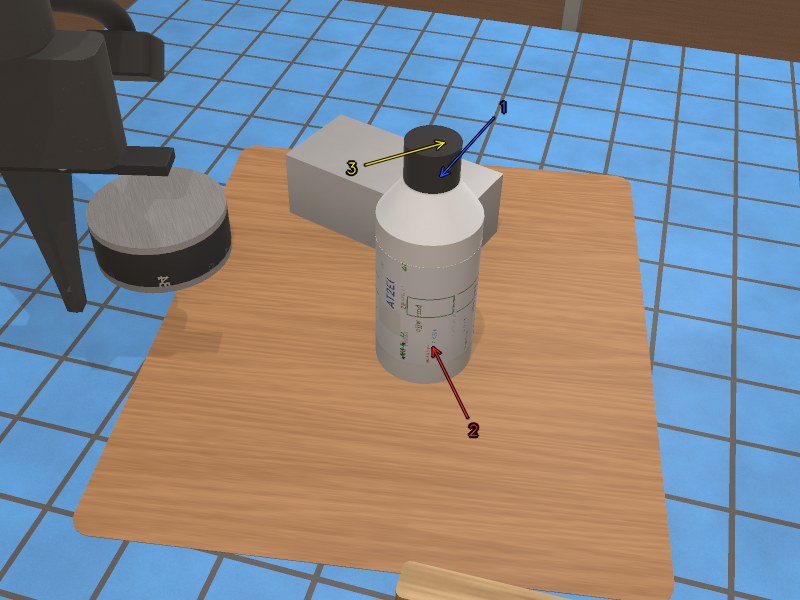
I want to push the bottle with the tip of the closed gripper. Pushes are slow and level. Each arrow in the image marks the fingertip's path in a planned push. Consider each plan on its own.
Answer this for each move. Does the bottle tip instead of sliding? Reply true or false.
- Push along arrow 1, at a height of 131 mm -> true
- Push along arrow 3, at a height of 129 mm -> true
